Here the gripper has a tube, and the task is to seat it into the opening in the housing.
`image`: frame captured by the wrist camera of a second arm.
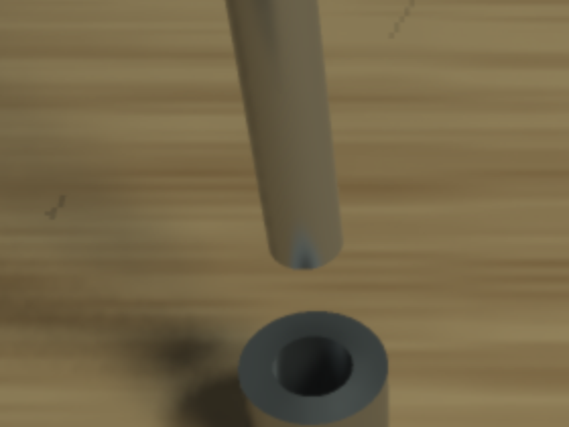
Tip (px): (305, 242)
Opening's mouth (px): (313, 366)
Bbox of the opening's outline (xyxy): [273, 336, 352, 396]
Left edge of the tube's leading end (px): (268, 246)
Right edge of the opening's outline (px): (352, 363)
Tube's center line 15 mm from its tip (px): (287, 114)
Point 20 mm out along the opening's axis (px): (299, 208)
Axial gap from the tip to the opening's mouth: 8 mm
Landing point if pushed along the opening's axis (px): (310, 299)
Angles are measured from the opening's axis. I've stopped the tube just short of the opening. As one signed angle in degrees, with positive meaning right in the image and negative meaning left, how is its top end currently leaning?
-2°
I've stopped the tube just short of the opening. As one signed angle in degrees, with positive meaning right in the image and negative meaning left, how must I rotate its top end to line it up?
2°
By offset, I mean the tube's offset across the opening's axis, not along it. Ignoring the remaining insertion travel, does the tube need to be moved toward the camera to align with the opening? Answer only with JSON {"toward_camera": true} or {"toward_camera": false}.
{"toward_camera": true}
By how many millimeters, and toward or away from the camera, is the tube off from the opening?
9 mm away from the camera.
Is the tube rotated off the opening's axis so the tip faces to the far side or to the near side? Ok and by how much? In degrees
Far side, 1°
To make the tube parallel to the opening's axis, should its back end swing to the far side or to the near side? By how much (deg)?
Far side, 1°
